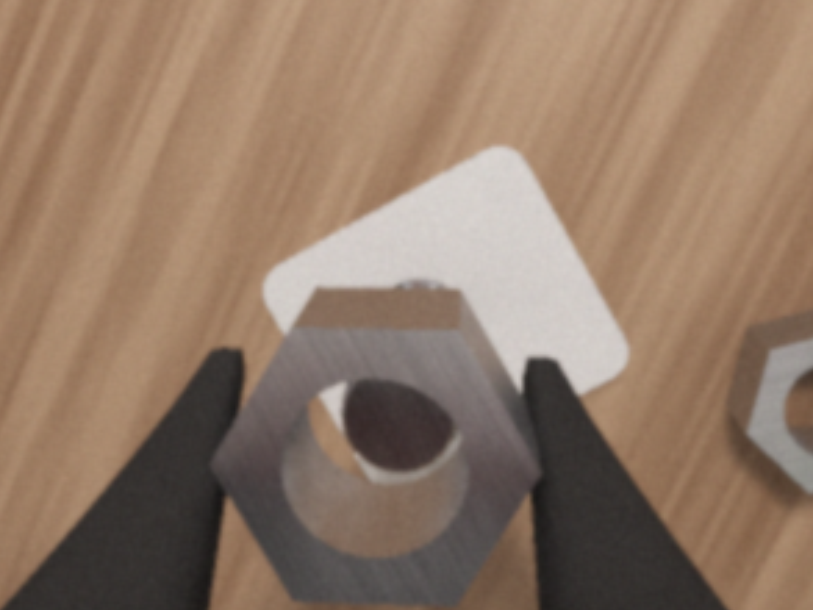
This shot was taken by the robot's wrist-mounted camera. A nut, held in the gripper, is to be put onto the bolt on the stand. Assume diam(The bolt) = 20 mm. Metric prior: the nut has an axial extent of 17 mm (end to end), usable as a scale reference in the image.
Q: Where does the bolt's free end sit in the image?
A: (398, 417)

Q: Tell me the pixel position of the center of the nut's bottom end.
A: (388, 407)

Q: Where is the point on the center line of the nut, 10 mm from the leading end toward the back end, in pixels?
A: (380, 441)

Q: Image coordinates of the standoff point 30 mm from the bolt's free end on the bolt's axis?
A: (378, 509)

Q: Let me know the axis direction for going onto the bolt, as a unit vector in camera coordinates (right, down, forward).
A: [0.04, -0.09, 0.99]

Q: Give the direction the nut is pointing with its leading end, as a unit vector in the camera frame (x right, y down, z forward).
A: [0.03, -0.11, 0.99]

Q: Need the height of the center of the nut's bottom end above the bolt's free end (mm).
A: 29 mm

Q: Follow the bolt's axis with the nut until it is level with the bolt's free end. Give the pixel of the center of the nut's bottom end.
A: (405, 339)

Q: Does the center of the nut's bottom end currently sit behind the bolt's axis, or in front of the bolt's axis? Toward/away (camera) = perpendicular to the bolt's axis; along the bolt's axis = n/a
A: in front

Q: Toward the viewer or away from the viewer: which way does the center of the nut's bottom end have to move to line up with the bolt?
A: away

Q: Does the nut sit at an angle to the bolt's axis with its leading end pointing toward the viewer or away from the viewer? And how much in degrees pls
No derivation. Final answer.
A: toward, 1.0°

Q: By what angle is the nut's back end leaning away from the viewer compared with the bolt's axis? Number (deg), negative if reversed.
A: 1.0
